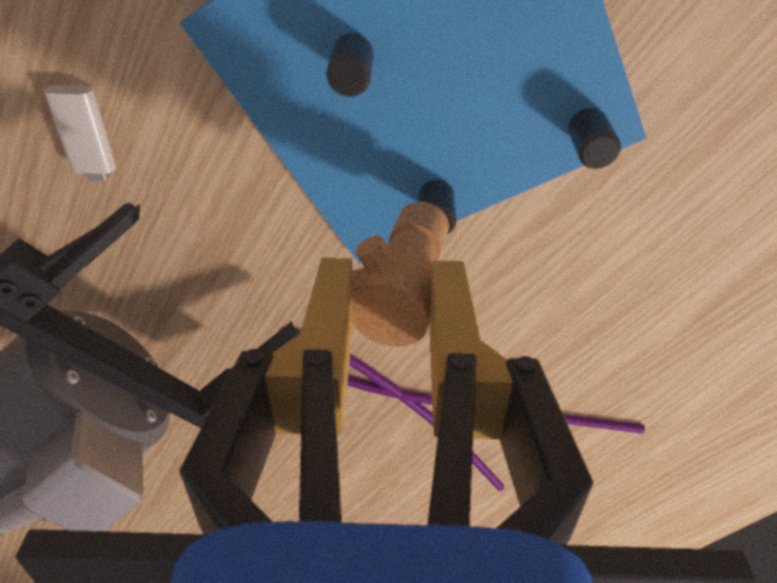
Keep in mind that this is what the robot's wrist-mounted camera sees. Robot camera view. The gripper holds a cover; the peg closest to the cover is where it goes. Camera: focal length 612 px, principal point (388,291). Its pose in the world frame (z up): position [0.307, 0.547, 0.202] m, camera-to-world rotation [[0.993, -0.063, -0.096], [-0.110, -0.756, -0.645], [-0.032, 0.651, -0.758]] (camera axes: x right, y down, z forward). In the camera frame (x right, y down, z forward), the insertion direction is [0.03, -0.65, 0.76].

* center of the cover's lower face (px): (423,223)
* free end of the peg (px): (437,224)
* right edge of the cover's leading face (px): (448,225)
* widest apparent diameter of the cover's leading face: 51 px
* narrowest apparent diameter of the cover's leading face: 41 px
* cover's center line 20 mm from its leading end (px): (409,259)
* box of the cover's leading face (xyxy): [398, 201, 448, 243]
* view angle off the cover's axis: 37°
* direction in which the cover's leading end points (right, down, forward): [0.26, -0.65, 0.72]
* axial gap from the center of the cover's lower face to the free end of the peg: 2.6 mm
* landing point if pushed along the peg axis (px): (423,218)
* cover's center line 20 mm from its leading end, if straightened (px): (424,259)
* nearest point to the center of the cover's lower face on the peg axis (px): (438,228)
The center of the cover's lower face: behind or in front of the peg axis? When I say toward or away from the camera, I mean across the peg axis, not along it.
in front
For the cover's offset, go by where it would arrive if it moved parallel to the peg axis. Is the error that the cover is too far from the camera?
No
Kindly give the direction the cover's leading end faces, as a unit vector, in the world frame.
[0.23, 0.00, -0.97]
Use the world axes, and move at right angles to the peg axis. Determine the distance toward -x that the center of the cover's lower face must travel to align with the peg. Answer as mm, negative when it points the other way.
-4.9
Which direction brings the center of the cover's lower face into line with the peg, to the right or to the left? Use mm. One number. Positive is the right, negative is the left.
5.0
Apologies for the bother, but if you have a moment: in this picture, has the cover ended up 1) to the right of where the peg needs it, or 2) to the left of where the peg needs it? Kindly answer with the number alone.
2
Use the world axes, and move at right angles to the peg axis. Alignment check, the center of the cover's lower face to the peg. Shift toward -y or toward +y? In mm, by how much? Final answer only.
-y, 2.7 mm
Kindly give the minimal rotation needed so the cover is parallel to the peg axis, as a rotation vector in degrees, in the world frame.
[0, 13, 0]
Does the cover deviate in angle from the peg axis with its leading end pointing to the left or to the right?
right
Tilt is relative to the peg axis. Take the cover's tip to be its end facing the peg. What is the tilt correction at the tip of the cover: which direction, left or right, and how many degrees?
Left, 13°
